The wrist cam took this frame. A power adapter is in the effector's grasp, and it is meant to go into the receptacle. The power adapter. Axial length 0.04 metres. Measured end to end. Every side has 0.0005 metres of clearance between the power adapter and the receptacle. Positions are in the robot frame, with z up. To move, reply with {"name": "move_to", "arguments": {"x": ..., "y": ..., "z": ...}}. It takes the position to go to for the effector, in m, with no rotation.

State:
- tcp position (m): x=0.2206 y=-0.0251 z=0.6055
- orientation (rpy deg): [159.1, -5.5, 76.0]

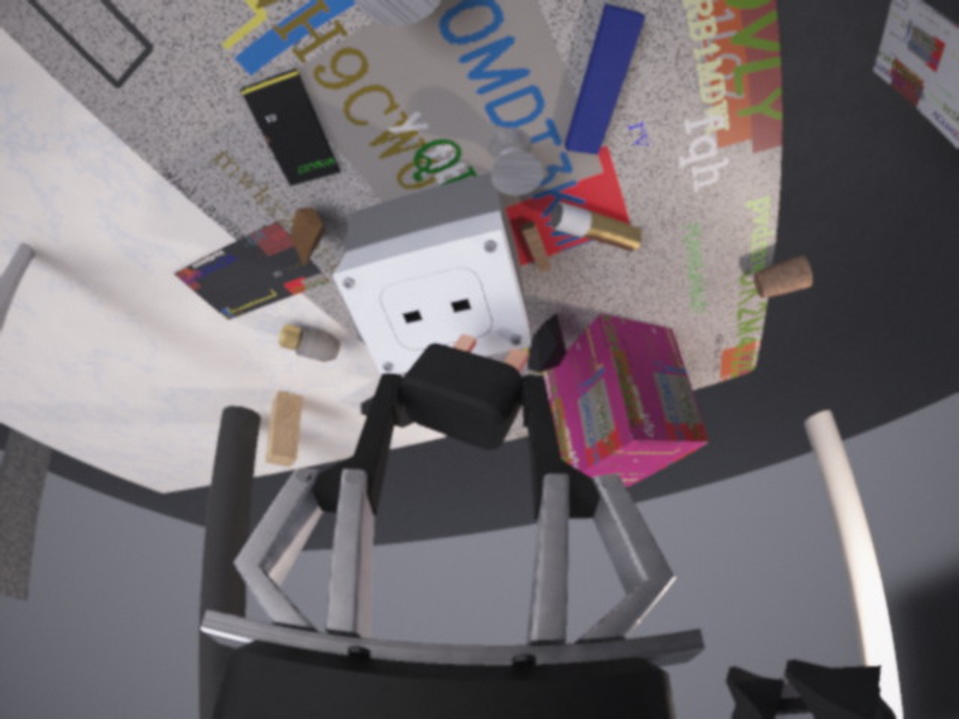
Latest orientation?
[159.1, -5.5, 76.0]
